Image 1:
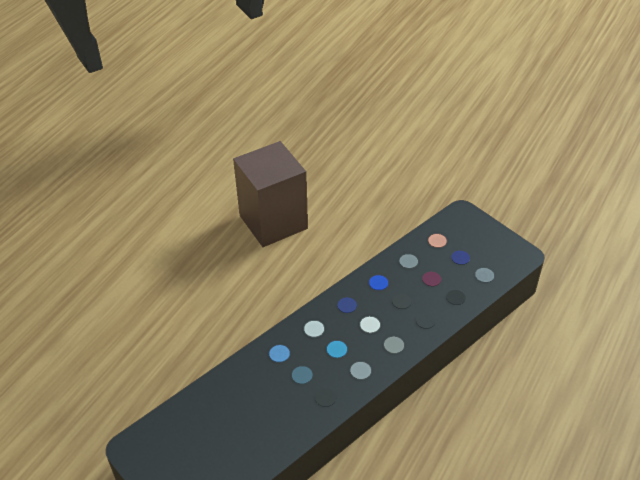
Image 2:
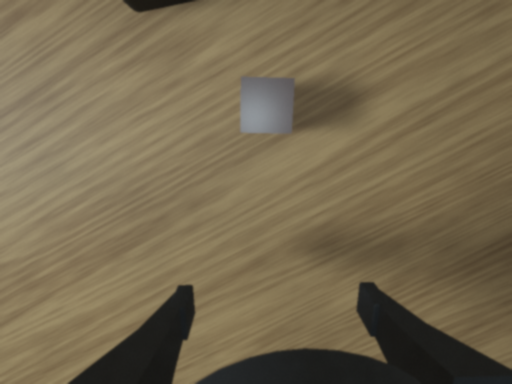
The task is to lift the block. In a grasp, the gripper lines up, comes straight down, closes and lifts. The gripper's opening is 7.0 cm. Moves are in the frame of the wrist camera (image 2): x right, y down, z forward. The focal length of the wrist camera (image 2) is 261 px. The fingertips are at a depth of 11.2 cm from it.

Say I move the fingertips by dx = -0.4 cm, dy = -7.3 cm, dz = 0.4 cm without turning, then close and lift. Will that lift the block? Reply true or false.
true

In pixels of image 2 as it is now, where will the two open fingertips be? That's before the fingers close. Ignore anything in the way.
(186, 130) and (344, 129)

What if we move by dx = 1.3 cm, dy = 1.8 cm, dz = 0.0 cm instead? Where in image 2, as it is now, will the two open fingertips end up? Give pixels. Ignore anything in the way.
(225, 342) and (388, 339)

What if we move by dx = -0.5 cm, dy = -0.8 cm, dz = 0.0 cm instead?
(182, 281) and (345, 278)
